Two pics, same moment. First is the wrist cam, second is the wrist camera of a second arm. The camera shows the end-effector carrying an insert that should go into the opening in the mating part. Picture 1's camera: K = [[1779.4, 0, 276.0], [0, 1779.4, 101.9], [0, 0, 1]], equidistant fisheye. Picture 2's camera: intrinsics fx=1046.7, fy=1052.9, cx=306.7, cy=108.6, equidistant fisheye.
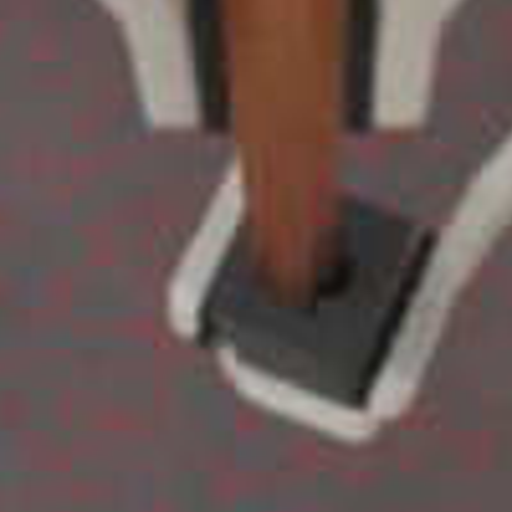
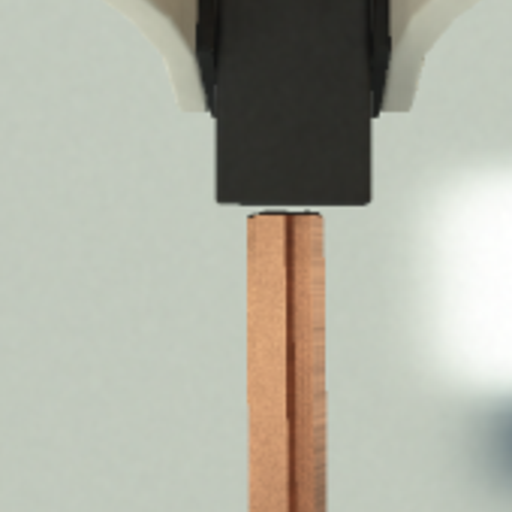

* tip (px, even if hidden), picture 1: [293, 268]
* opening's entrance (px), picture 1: [308, 263]
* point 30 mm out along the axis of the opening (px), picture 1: [290, 193]
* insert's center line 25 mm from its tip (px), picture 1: [290, 188]
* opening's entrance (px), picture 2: [294, 204]
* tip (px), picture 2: [285, 213]
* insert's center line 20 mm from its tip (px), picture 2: [286, 385]
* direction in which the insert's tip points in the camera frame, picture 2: [-0.01, -0.98, 0.18]
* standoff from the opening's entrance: 1.0 mm
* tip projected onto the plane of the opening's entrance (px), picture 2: [285, 204]
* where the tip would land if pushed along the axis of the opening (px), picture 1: [293, 270]
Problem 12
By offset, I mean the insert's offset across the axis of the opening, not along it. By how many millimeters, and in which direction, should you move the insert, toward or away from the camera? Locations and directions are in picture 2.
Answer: 1.2 mm toward the camera
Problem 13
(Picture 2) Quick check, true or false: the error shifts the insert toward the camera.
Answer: False
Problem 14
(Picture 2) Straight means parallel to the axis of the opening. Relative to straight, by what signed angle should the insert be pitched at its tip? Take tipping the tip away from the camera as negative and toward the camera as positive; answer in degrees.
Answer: +6°
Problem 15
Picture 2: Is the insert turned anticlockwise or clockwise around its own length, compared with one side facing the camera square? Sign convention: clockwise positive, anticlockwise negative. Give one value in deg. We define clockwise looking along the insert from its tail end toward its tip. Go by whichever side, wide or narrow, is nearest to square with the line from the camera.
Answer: -24
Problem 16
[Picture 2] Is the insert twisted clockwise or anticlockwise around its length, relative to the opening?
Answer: anticlockwise
